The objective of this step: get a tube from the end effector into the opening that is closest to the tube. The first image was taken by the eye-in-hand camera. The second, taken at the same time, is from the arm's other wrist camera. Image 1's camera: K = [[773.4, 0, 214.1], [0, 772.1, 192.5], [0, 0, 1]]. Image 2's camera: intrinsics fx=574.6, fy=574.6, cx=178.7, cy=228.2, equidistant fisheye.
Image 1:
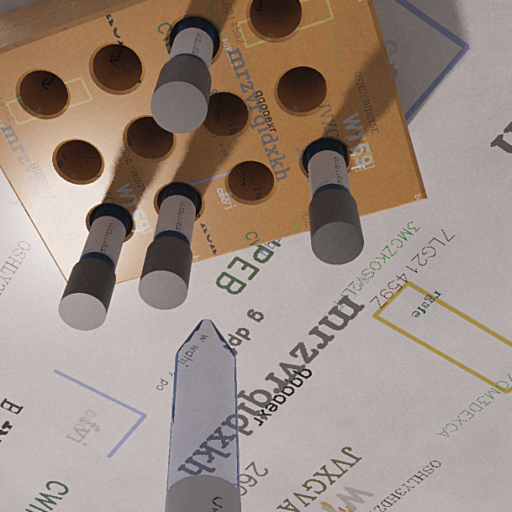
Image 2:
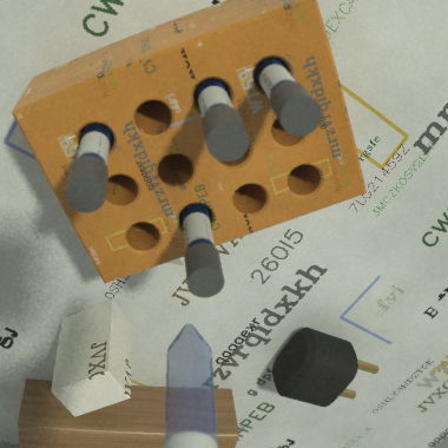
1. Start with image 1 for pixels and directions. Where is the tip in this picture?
(206, 324)

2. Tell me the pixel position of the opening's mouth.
(224, 115)

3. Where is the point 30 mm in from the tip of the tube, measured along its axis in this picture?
(203, 500)

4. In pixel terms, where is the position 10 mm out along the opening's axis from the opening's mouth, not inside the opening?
(221, 135)

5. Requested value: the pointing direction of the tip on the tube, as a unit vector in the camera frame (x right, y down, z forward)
[0.00, -0.52, 0.86]

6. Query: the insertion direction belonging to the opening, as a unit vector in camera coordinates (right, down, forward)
[0.06, -0.51, 0.86]

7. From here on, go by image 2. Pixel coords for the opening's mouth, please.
(175, 171)

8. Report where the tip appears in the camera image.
(188, 327)

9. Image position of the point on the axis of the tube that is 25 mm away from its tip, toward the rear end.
(190, 424)

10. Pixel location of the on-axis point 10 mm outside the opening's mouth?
(177, 186)

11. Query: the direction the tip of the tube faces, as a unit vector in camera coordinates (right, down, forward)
[0.00, -0.52, 0.86]

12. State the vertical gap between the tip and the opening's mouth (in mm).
71.6 mm

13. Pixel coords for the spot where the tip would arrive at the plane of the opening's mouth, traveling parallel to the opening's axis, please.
(172, 170)

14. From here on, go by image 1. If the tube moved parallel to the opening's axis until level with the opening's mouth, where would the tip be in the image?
(227, 116)

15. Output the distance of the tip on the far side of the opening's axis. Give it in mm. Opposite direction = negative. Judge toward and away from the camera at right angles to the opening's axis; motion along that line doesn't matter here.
0.1

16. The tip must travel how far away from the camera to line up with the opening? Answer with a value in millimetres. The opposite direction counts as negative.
-0.1

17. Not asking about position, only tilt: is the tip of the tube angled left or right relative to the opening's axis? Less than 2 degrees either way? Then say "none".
left

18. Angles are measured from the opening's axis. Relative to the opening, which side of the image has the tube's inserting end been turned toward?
Left

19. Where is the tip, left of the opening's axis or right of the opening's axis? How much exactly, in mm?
right, 0.8 mm

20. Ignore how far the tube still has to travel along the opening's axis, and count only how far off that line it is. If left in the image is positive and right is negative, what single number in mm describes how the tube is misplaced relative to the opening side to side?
-0.8 mm
